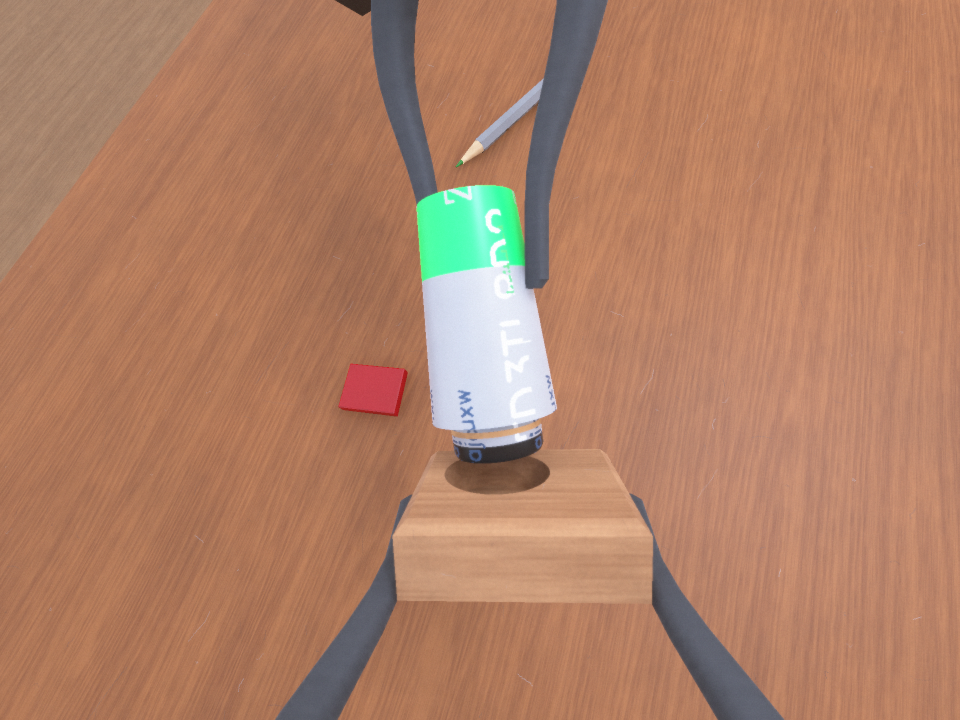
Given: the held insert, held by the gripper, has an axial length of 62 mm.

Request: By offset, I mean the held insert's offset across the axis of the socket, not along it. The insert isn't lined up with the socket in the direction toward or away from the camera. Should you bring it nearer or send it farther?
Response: Nearer
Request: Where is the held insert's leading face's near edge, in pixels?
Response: (499, 462)
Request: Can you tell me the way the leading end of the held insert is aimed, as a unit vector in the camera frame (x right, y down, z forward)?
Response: [0.14, 0.99, 0.07]
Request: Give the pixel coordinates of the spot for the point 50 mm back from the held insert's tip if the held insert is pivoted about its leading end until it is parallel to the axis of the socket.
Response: (492, 246)
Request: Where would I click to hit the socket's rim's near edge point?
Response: (497, 494)
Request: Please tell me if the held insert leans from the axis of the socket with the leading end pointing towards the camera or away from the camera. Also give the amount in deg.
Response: towards, 5°
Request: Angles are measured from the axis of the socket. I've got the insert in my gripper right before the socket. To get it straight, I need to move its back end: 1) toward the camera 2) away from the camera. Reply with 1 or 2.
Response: 1
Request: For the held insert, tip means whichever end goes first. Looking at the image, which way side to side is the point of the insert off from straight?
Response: Right
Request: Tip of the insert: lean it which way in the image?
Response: Left
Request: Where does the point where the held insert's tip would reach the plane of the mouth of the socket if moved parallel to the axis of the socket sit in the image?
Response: (499, 462)
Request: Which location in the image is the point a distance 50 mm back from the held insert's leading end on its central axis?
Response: (472, 250)
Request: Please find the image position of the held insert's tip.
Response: (499, 450)
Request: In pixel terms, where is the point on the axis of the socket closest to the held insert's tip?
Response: (496, 458)
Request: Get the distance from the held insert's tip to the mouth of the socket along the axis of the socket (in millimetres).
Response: 3 mm
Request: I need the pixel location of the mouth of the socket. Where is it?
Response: (497, 471)
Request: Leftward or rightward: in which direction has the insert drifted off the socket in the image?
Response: Rightward
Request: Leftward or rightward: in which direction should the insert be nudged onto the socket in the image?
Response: Leftward
